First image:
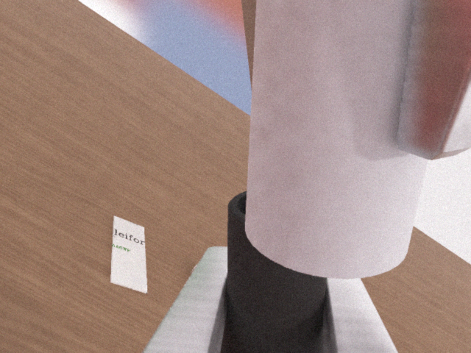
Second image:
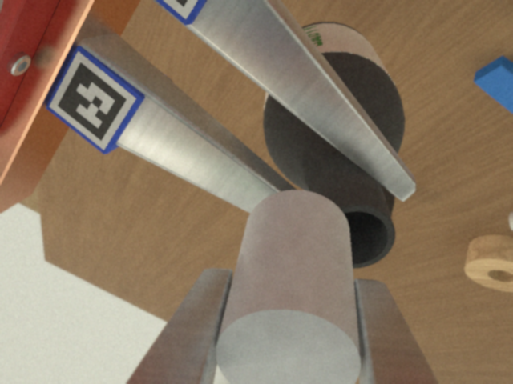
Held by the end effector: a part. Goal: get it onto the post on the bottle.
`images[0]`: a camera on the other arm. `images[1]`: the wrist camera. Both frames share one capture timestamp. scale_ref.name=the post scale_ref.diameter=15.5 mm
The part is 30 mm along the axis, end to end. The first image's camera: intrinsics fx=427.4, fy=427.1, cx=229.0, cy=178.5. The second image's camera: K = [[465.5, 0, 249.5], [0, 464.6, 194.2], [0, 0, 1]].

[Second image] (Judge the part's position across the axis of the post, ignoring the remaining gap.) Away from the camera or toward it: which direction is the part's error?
Toward the camera.
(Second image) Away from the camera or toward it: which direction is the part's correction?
Away from the camera.
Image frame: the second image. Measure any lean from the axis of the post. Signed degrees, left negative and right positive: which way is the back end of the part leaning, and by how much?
-3°
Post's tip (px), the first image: [279, 205]
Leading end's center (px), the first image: [323, 232]
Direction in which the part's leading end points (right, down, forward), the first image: [-0.03, 0.92, 0.39]
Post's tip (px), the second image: [354, 238]
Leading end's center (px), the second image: [297, 233]
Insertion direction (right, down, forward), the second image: [0.07, -0.52, 0.85]
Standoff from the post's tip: 1 mm
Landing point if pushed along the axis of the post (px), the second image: [297, 231]
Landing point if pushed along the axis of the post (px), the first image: [322, 237]
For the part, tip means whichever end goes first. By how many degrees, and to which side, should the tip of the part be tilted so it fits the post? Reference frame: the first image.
2° to the right
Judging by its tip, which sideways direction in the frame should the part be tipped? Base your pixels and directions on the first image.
Right
